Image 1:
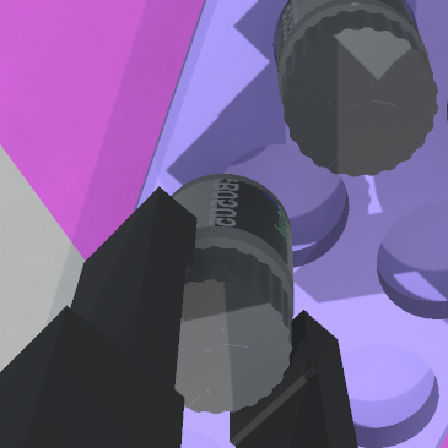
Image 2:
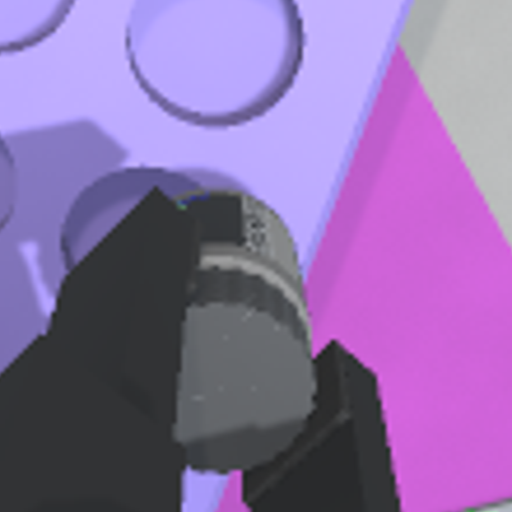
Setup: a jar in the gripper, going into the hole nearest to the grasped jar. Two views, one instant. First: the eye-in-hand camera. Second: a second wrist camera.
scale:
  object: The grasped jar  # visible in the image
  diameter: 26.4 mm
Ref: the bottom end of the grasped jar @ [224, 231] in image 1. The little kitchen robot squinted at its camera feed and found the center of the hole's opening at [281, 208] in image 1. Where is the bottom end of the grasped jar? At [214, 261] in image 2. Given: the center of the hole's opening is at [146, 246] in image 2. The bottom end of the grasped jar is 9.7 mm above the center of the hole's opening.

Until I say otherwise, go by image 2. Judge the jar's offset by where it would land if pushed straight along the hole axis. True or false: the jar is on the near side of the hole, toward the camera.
True
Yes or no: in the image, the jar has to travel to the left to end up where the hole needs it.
Yes
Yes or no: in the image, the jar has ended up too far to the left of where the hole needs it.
No
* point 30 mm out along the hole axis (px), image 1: [282, 274]
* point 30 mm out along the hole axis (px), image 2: [139, 321]
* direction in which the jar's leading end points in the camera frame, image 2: [-0.09, -0.39, 0.92]
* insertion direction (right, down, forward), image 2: [-0.09, -0.39, 0.92]
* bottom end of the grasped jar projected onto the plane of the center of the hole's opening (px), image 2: [213, 239]
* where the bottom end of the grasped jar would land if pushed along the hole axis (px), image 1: [226, 212]
